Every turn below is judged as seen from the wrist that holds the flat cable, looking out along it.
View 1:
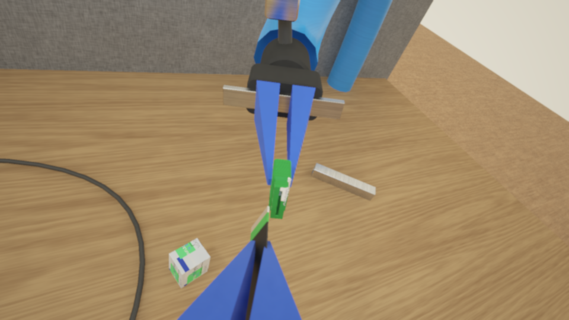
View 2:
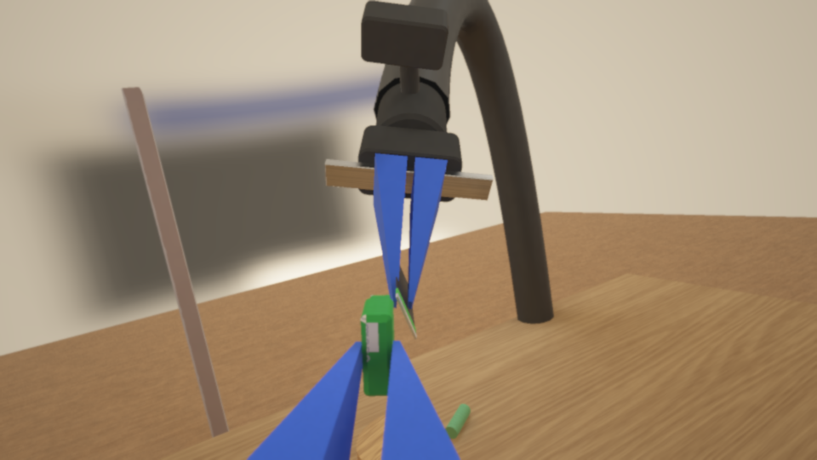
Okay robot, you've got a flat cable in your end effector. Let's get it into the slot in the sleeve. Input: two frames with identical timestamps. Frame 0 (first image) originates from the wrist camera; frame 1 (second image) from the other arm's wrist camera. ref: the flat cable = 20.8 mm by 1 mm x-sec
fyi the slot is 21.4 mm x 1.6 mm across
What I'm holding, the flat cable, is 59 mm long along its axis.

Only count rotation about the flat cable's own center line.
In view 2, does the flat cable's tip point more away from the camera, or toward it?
toward

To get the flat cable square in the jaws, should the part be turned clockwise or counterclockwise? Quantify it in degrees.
counterclockwise, 27.8°
